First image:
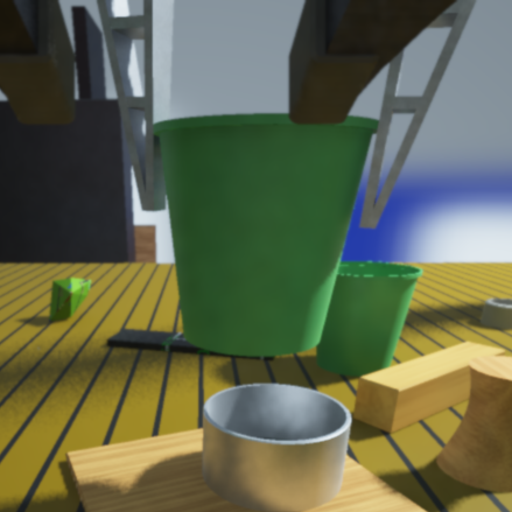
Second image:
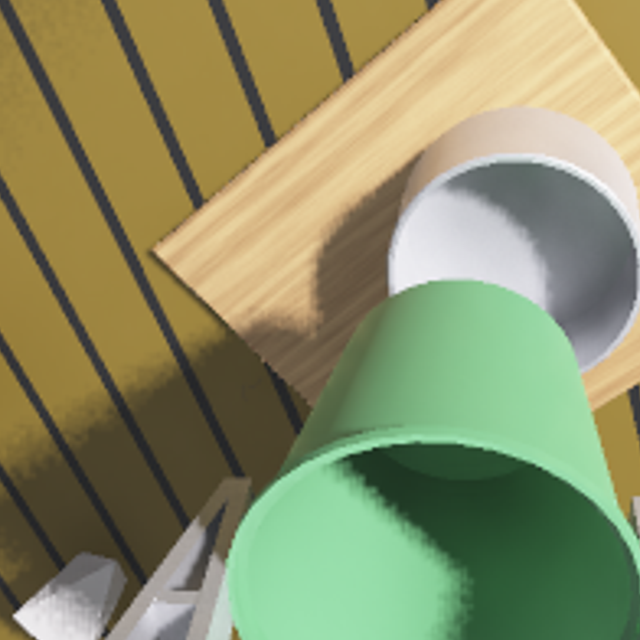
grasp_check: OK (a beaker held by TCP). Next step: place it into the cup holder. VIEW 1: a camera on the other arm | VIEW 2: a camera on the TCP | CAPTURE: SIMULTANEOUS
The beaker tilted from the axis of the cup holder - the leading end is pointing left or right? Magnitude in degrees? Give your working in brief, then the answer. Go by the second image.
Leading end at (460, 386)
50 mm back along its center line: (440, 573)
If it were straight, that would be at (435, 569)
The difference has a component of 5.3 px right
At about 6.91 px/mm, that's 5.3 / 6.91 = 0.8 mm
Its rear end leans asin(0.8 / 50) = 1° that way, so its leading end points left
Final answer: Left, 1 degree
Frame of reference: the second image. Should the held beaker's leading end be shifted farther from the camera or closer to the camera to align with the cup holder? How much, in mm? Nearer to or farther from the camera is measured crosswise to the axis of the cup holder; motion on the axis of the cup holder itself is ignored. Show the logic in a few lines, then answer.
The second image: leading end at (460, 386), cup holder at (515, 281)
The first image: leading end at (250, 334), cup holder at (275, 409)
Let g be the gap along the axis, d the offset away from the second image's camera, and s the offset to the right in the second image
s ≈ -8.1 mm
In the second image it looks 19.1 mm out along the axis: 0.45 g + 0.89 d + 0.04 s = 19.1
In the first image it looks 23.1 mm out along the axis: 0.92 g - 0.39 d - 0.08 s = 23.1
Solving: g = 27.7 mm, d = 7.8 mm
Final answer: Closer, 7.8 mm
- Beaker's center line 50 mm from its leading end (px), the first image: (261, 156)
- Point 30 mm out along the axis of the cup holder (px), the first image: (281, 324)
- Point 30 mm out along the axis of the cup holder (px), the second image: (509, 360)
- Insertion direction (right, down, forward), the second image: [0.07, -0.61, 0.79]
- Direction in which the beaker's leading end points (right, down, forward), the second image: [0.05, -0.63, 0.78]
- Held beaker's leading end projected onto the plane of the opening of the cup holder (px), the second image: (470, 312)
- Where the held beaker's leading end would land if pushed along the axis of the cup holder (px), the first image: (246, 414)
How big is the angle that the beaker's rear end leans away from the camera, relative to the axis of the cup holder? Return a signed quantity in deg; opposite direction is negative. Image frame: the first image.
-1
